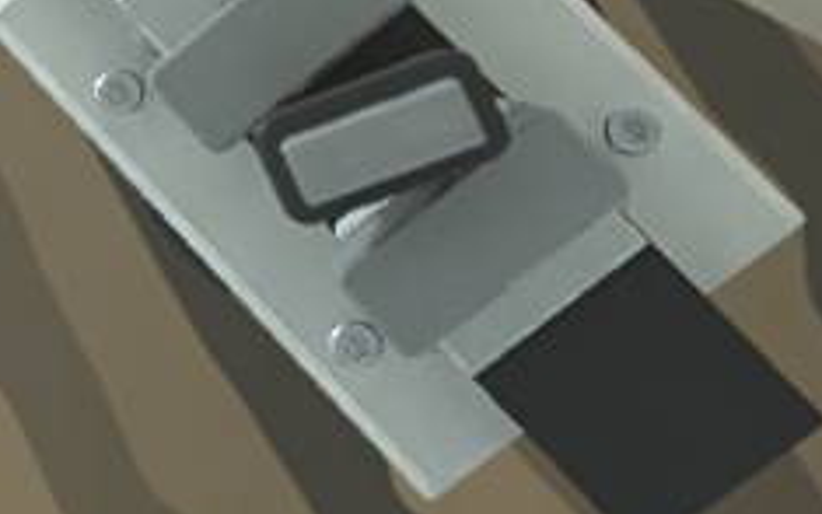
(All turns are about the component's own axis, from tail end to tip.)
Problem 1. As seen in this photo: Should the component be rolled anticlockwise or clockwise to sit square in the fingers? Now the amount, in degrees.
19° anticlockwise

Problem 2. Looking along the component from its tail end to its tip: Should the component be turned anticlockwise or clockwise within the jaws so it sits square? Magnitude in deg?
19° clockwise

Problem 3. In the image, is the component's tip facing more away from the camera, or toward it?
toward

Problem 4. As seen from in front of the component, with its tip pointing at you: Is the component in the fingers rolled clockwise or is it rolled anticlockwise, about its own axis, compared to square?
clockwise

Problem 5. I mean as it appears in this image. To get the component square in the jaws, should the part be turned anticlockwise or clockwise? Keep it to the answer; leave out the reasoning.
anticlockwise
